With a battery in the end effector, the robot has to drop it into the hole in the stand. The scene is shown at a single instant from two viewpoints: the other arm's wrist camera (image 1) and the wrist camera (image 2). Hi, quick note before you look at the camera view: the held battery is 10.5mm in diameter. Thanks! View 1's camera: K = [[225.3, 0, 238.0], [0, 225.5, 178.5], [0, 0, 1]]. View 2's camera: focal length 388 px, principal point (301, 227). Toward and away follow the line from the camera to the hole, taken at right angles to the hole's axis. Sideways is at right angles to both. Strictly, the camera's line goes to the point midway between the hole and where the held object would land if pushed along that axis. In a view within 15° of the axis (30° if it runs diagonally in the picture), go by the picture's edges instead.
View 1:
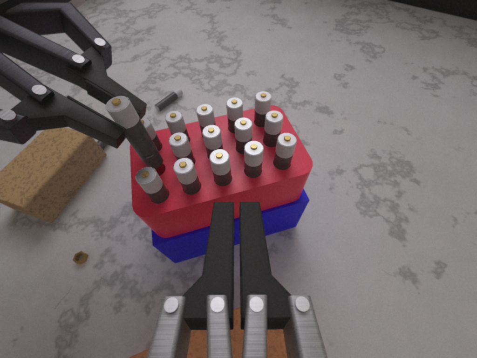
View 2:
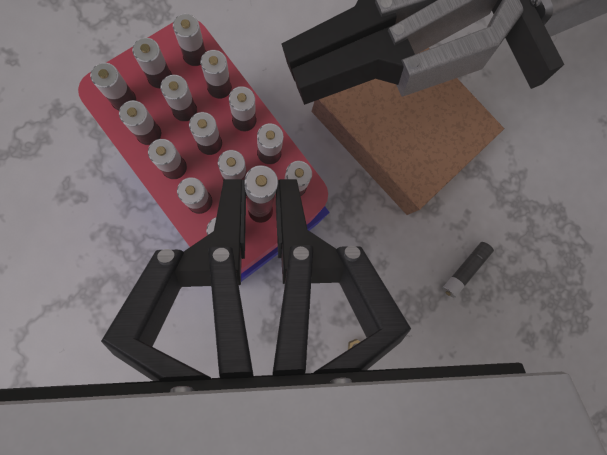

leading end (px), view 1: (154, 162)
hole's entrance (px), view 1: (156, 169)
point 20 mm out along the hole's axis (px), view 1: (144, 148)
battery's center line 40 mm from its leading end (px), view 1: (121, 110)
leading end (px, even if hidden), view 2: (259, 204)
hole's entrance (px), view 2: (260, 210)
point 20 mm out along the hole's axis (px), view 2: (260, 201)
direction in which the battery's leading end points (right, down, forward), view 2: [-0.12, 0.11, 0.99]
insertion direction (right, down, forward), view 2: [-0.10, 0.13, 0.99]
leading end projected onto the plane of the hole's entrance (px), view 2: (259, 207)
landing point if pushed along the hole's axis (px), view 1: (158, 169)
